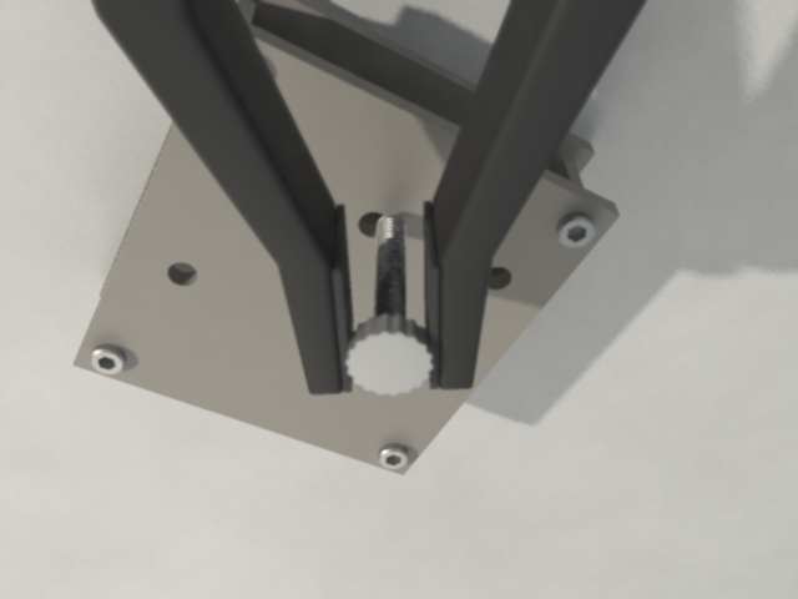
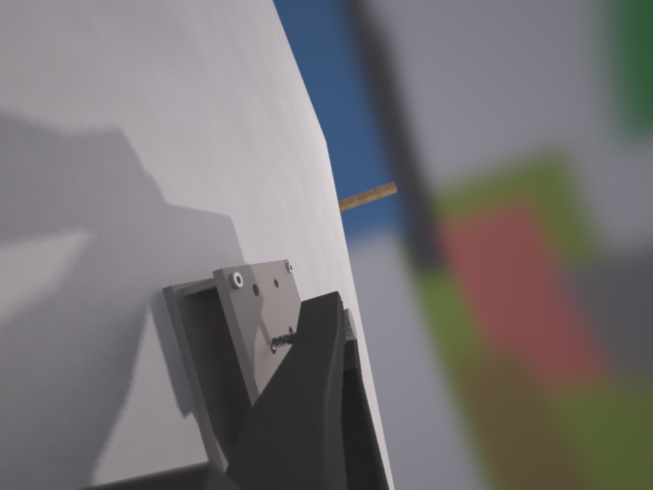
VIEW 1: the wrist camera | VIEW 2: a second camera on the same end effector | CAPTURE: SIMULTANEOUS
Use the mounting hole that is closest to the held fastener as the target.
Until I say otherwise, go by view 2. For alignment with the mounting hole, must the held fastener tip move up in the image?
No
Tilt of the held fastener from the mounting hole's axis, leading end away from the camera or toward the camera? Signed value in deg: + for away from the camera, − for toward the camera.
-1.0
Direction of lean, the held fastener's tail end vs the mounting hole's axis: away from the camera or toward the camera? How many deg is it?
Away, 1.0°
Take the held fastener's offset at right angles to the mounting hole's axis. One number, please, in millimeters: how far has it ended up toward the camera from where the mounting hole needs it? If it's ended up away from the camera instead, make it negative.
+2.6 mm
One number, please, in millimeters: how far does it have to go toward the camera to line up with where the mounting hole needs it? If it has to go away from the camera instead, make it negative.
-2.6 mm
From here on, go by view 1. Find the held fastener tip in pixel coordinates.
(391, 225)
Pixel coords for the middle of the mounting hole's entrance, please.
(373, 224)
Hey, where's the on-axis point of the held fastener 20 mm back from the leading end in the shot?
(390, 301)
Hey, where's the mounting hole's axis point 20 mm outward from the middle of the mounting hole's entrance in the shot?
(374, 299)
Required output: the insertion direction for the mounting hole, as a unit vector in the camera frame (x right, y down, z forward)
[-0.03, -0.63, 0.77]
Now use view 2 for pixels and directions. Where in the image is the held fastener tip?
(273, 343)
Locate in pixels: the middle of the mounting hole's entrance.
(273, 347)
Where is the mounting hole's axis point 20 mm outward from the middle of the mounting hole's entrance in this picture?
(318, 335)
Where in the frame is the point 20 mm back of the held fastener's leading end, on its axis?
(319, 331)
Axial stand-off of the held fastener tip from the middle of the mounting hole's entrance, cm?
0.16 cm
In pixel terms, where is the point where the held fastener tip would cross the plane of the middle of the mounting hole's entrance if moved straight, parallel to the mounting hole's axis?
(269, 344)
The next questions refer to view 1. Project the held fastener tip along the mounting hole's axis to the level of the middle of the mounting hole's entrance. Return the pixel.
(390, 220)
